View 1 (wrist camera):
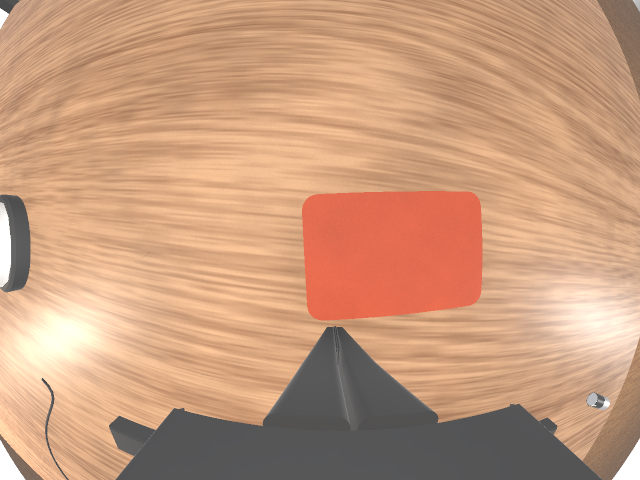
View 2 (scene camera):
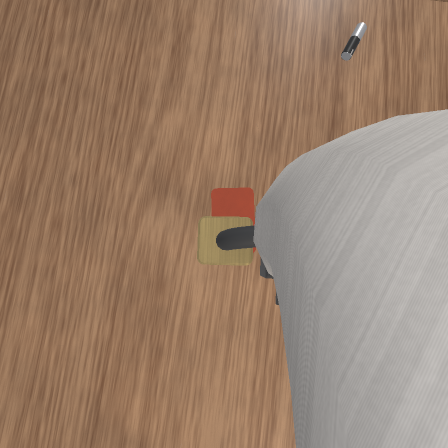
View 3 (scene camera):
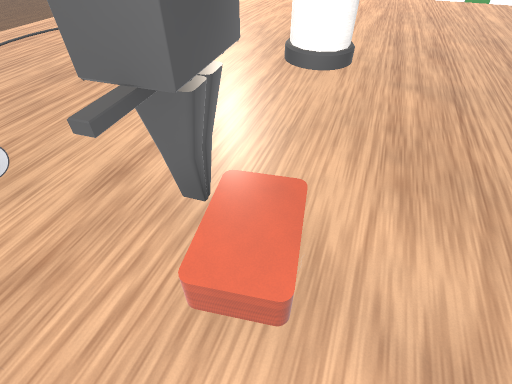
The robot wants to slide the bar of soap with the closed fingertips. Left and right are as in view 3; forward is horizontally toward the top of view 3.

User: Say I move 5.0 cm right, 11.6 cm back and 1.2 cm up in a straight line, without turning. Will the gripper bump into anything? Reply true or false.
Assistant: true
